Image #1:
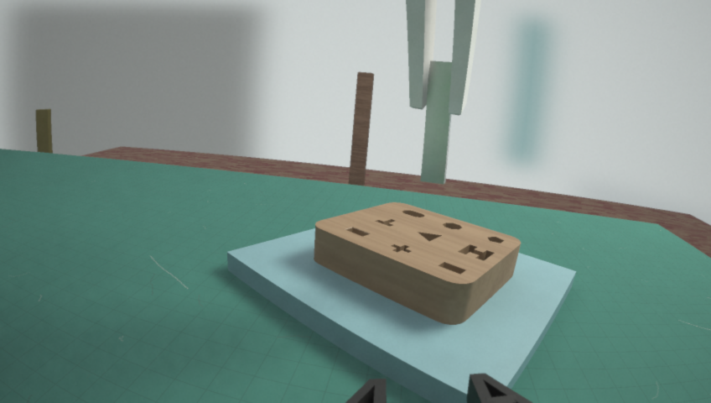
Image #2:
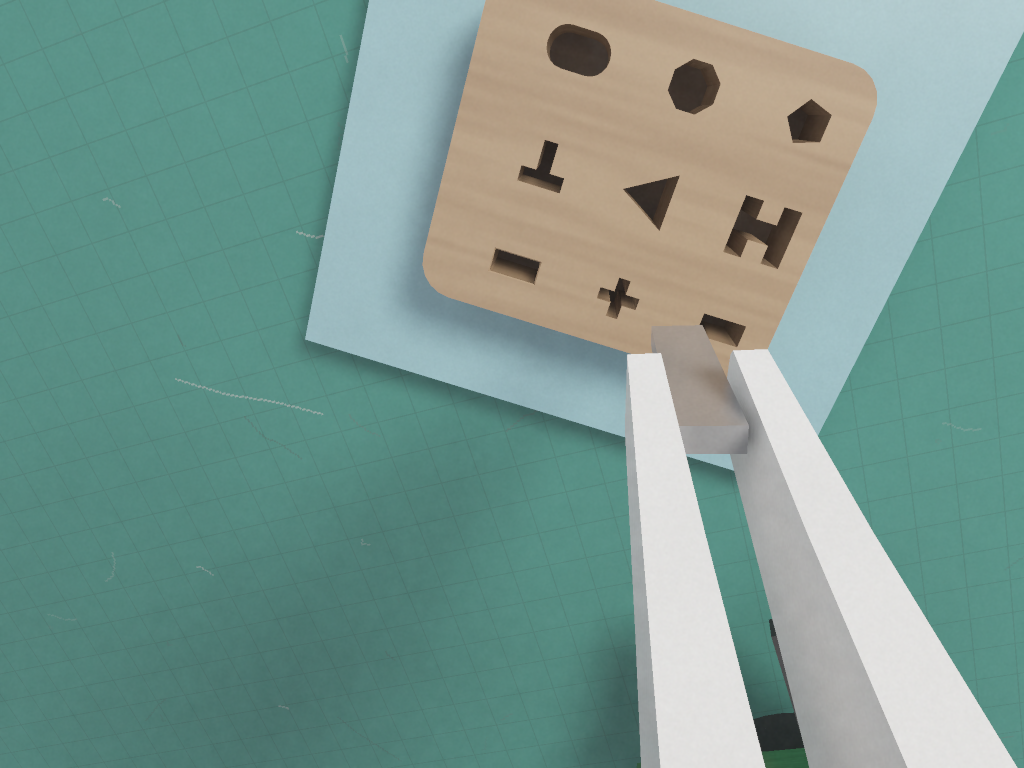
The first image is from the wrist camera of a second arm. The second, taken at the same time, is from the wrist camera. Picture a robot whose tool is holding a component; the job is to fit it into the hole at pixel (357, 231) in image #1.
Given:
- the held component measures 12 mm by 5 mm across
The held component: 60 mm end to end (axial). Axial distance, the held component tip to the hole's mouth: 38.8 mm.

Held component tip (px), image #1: (432, 181)
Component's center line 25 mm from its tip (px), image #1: (437, 132)
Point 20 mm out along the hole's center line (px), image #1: (360, 198)
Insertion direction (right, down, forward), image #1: [-0.08, 0.96, 0.27]
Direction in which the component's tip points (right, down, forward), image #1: [-0.05, 0.97, 0.25]
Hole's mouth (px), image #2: (514, 266)
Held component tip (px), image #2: (676, 335)
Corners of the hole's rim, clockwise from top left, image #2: (495, 248), (540, 262), (533, 284), (489, 270)
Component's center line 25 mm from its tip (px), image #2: (687, 369)
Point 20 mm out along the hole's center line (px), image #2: (508, 281)
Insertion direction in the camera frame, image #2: [0.09, -0.36, 0.93]
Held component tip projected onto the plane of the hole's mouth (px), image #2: (659, 296)
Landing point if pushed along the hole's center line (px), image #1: (422, 253)
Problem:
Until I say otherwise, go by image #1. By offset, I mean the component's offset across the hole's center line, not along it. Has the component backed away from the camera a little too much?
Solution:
No
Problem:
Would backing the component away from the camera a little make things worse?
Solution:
No
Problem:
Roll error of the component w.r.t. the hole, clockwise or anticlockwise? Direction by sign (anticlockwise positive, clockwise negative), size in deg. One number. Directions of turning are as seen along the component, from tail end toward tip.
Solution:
20
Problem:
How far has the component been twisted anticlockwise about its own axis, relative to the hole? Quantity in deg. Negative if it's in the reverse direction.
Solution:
20
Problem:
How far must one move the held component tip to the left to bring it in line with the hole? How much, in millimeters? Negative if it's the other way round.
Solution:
38
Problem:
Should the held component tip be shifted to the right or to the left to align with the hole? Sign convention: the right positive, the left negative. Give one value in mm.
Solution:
-38
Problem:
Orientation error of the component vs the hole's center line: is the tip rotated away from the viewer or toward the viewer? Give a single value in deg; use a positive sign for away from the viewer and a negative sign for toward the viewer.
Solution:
-1
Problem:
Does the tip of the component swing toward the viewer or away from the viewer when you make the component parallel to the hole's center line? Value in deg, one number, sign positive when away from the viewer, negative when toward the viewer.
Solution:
1
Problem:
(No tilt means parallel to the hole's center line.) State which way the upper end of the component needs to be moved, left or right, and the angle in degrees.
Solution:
Right, 2 degrees
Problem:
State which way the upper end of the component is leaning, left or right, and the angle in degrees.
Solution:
Left, 2 degrees
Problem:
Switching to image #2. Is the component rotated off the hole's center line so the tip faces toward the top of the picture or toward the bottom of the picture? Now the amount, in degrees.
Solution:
1° down
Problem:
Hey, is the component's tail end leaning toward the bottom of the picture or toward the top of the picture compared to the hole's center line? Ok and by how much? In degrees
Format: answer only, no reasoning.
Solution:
1° up
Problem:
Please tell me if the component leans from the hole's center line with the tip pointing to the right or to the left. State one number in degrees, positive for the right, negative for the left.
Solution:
2
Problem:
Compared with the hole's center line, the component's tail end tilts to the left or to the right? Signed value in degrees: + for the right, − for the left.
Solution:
-2
